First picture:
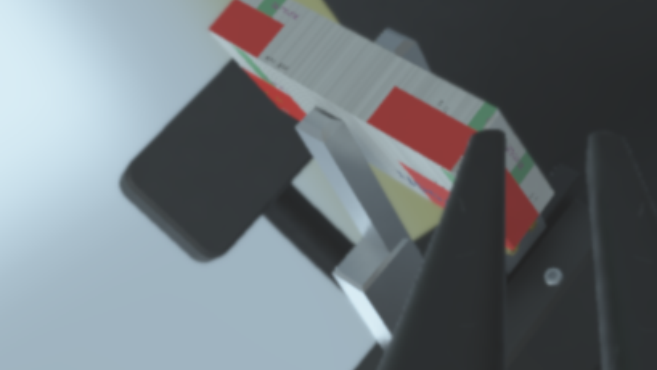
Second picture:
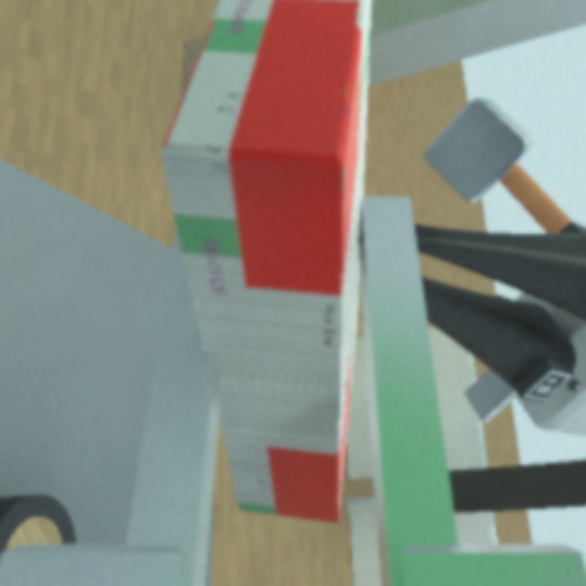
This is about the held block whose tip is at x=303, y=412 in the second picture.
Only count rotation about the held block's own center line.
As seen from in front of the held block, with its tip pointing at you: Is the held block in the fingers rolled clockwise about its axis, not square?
No
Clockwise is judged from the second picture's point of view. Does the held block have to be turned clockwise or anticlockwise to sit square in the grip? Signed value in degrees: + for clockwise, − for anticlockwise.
-7.6
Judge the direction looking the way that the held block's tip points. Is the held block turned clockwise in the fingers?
Yes
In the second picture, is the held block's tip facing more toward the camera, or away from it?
Away
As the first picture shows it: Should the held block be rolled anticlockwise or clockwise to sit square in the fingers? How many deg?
7.6° clockwise
